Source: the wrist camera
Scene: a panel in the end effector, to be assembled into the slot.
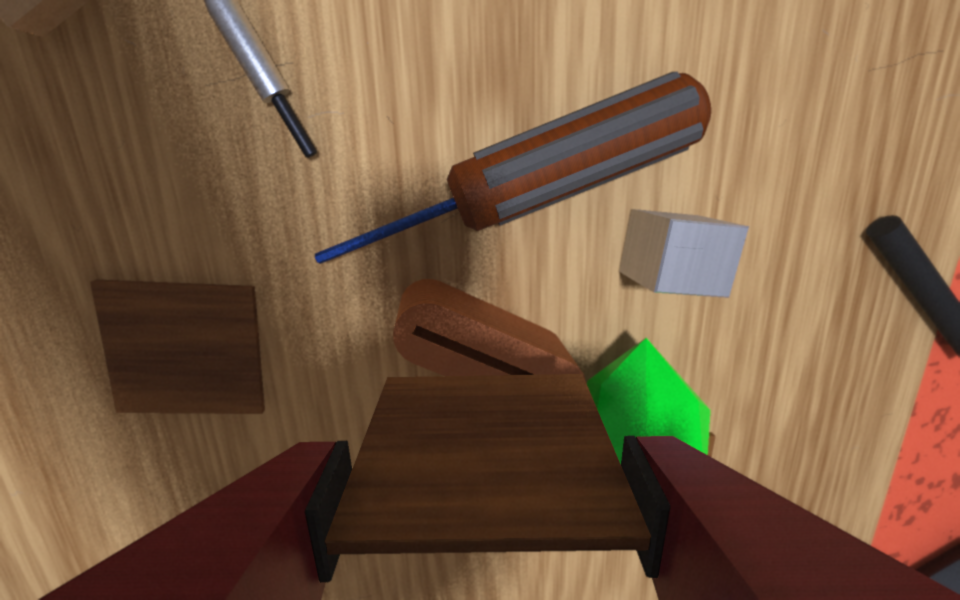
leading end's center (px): (484, 380)
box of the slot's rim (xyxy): [412, 325, 559, 393]
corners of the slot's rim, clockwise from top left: (416, 325), (559, 385), (554, 393), (412, 334)
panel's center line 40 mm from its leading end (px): (487, 511)
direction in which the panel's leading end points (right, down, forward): [0.00, -0.35, 0.94]
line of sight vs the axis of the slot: 26°
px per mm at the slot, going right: 3.4
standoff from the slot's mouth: 22 mm
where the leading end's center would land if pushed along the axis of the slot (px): (476, 343)
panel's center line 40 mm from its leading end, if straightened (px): (511, 500)

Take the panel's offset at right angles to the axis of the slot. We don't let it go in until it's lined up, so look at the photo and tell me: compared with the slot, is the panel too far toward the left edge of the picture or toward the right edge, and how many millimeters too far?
Toward the left edge, 2 mm

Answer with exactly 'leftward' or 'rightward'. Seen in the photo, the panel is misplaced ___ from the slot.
leftward

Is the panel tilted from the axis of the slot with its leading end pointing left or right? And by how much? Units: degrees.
right, 6°

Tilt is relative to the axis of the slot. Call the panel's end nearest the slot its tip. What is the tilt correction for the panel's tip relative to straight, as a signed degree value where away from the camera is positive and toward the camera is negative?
+2°

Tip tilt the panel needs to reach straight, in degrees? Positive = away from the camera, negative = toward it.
+2°

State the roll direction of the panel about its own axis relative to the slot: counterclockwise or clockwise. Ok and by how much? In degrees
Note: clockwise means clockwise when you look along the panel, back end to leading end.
counterclockwise, 28°

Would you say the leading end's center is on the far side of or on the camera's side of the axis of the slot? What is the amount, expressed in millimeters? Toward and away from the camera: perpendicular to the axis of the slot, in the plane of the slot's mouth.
camera's side, 6 mm
